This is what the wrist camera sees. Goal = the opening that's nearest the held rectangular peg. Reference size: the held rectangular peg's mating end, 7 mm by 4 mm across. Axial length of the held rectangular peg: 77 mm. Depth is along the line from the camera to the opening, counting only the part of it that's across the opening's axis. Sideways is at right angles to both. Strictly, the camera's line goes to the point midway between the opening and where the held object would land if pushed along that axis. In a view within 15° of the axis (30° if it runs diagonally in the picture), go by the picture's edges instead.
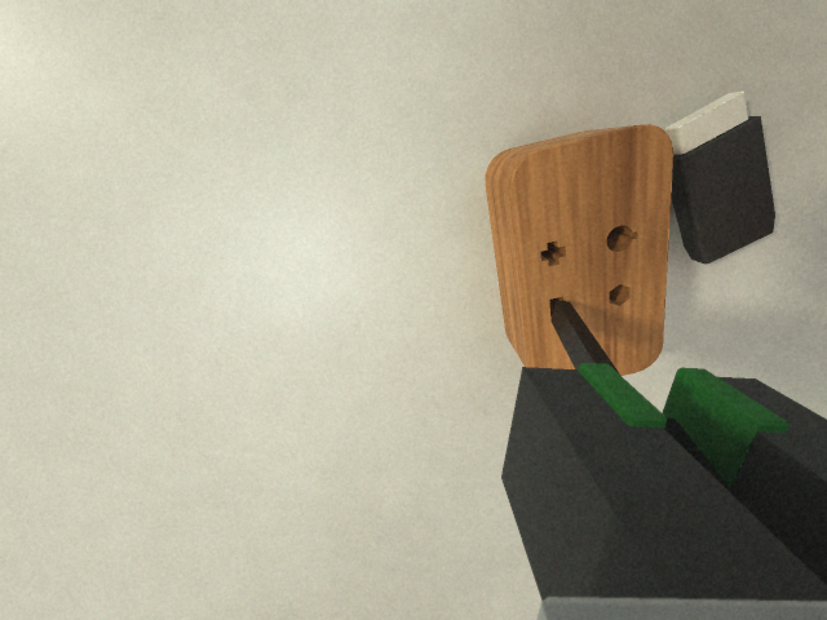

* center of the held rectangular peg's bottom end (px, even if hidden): (559, 310)
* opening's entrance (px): (557, 308)
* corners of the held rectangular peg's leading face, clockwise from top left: (556, 301), (567, 302), (562, 320), (552, 319)
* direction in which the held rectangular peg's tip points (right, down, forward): [0.12, -0.40, 0.91]
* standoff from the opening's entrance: 2 mm
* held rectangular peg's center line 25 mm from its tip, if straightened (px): (601, 351)
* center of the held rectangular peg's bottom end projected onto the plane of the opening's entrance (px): (557, 308)
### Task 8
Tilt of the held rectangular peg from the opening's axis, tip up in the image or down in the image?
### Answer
up
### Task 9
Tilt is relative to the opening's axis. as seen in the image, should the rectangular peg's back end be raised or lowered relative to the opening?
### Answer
it should be raised.
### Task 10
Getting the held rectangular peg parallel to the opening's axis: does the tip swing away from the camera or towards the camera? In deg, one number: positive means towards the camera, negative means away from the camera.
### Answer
+7
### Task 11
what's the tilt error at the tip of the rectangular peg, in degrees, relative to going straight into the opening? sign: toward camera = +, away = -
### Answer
-7°
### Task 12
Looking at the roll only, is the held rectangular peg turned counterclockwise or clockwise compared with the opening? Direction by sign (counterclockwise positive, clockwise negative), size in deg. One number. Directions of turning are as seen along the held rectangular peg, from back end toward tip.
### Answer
-17
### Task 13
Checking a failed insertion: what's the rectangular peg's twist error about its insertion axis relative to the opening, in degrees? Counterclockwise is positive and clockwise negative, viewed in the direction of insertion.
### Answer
-17°
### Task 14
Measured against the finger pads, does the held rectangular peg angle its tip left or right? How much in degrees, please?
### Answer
right, 8°
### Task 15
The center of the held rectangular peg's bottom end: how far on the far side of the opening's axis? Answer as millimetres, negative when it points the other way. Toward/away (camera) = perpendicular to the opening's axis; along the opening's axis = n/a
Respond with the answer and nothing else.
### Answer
0
